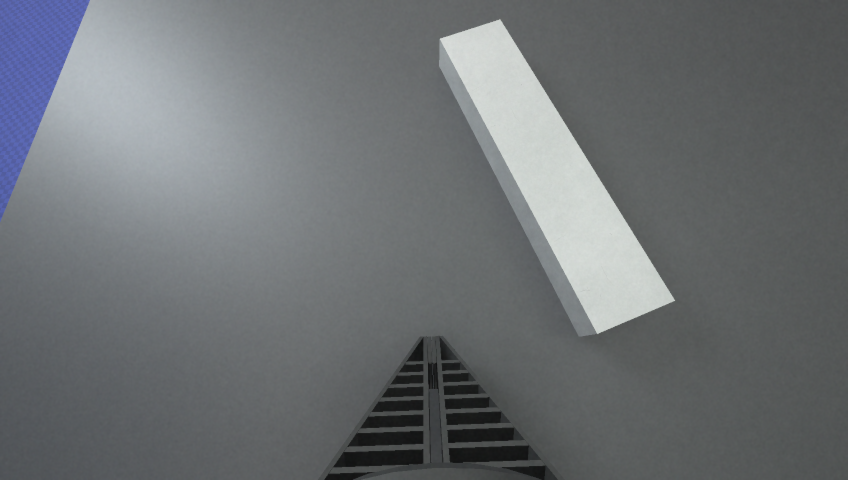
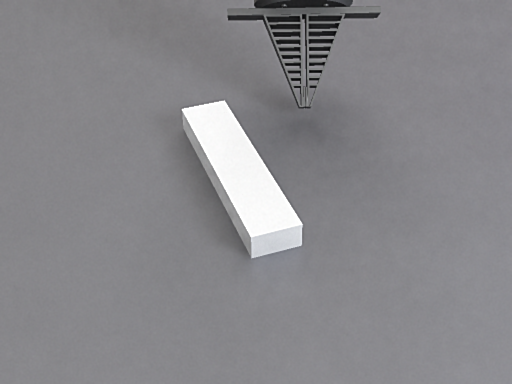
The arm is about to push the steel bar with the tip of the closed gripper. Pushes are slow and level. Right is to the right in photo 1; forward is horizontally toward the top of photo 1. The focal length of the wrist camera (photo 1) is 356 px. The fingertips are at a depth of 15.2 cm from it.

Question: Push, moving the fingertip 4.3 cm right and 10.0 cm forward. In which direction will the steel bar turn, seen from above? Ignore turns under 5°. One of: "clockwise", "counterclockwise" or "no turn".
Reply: clockwise
